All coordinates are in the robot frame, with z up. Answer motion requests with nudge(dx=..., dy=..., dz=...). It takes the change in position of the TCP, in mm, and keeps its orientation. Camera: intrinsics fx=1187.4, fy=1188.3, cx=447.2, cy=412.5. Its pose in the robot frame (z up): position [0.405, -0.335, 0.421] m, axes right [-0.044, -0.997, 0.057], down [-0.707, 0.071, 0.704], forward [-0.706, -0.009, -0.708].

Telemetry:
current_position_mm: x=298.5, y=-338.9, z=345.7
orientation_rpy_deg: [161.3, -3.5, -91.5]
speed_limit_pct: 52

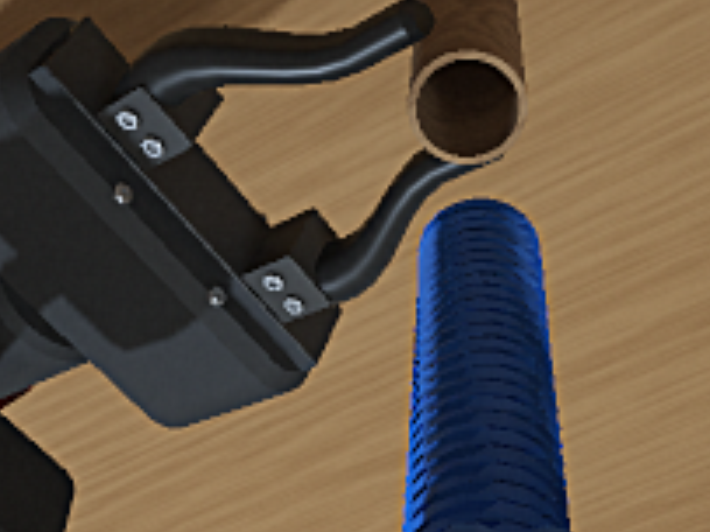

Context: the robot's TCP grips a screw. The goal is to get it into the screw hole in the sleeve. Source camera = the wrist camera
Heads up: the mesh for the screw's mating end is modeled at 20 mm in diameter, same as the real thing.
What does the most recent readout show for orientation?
[161.3, -3.5, -91.5]
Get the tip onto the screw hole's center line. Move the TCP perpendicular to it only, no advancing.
nudge(dx=-0.1, dy=1.8, dz=-0.1)
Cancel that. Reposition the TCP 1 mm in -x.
nudge(dx=-1.0, dy=0.0, dz=0.0)
